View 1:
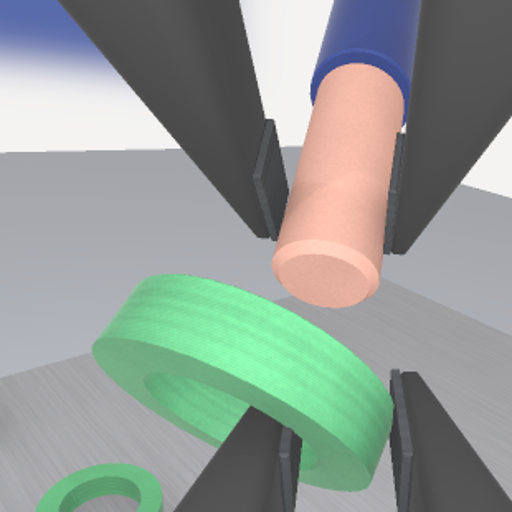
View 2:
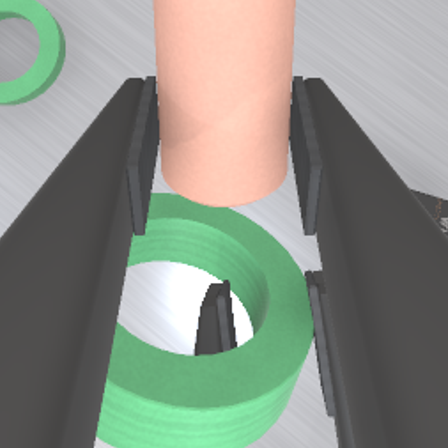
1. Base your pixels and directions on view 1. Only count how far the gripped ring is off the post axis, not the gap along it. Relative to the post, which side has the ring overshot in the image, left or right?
Left
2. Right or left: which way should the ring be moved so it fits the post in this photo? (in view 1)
right
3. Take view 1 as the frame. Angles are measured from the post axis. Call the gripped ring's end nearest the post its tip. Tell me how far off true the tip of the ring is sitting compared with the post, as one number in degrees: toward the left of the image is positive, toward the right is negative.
-14°
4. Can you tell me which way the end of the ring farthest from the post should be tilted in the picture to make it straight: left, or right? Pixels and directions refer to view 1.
Right
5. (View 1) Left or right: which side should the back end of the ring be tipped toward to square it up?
Right
